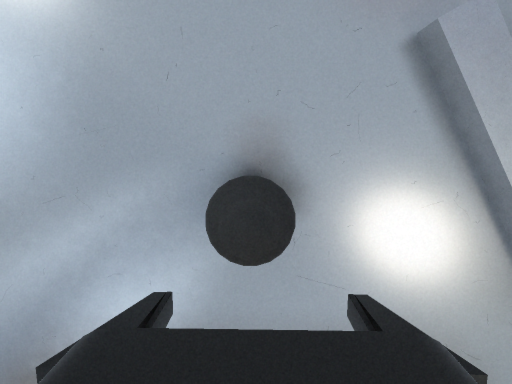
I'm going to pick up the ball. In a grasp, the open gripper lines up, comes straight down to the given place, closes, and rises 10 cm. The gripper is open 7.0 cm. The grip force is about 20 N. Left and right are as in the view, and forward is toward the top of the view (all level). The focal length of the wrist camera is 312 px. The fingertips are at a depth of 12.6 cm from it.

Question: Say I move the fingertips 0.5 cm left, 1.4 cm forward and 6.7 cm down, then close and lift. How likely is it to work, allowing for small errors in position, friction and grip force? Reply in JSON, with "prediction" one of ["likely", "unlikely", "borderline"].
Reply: {"prediction": "borderline"}

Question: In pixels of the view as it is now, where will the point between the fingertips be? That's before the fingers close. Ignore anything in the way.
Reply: (252, 226)
